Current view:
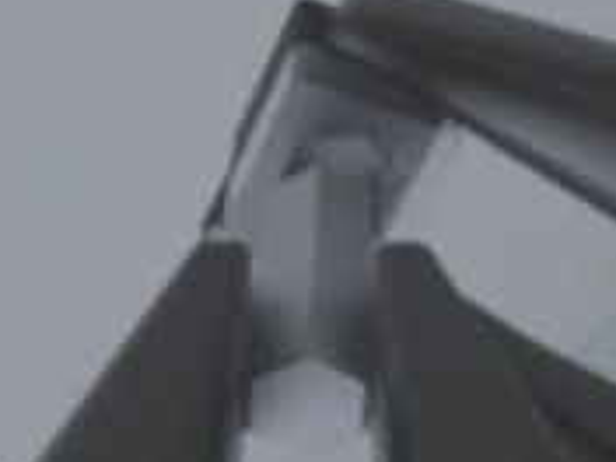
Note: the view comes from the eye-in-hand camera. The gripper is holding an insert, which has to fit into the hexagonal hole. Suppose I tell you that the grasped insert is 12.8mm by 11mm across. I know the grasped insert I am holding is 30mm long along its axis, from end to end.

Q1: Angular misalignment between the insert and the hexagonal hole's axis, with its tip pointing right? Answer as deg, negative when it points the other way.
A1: +1
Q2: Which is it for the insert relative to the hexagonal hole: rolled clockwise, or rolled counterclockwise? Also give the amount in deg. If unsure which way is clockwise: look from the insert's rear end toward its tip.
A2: 21 degrees counterclockwise
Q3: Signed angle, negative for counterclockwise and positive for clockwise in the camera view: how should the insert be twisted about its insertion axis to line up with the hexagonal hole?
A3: 21°
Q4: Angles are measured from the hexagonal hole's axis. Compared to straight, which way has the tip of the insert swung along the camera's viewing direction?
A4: Toward the camera
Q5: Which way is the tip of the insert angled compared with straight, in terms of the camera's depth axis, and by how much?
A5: Toward the camera, 2°
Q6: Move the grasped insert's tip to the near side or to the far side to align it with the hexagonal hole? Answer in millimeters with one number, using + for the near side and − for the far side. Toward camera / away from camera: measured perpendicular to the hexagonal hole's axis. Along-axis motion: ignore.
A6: -1.7
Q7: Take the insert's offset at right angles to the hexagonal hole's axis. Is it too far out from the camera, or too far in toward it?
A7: Too far in toward the camera, 1.7 mm.
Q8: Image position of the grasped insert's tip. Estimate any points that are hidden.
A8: [318, 211]
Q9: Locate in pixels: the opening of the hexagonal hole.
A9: [340, 191]
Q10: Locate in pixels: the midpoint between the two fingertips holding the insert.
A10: [311, 303]
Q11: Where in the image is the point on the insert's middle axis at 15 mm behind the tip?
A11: [313, 300]
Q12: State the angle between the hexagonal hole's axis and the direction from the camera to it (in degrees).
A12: 32
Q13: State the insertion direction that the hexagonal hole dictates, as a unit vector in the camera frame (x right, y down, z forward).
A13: [-0.06, -0.39, 0.92]
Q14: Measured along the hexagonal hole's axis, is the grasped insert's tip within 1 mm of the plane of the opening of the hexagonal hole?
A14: No
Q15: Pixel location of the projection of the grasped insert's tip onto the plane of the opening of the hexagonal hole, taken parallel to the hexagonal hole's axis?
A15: [318, 178]
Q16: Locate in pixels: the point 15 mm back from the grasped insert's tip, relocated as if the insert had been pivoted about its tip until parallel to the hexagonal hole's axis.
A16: [316, 296]
